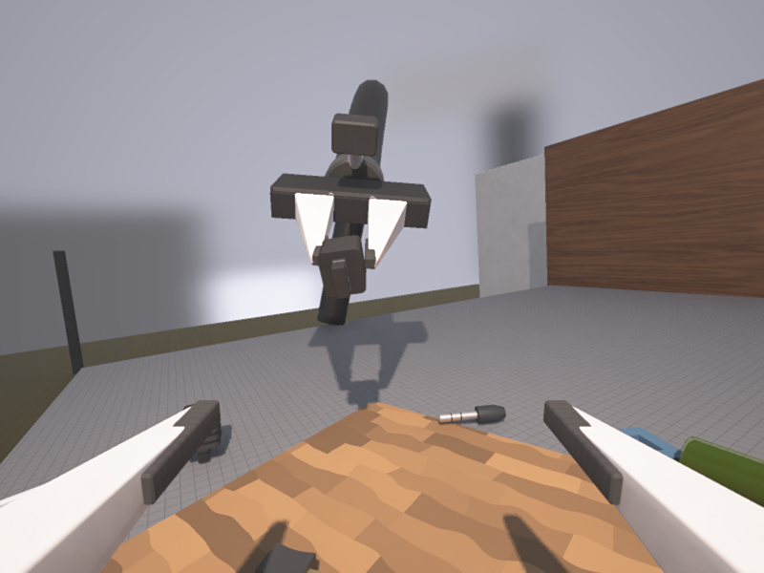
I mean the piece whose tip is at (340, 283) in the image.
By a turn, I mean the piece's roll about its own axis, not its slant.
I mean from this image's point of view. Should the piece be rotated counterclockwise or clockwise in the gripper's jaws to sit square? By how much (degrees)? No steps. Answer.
clockwise, 12 degrees
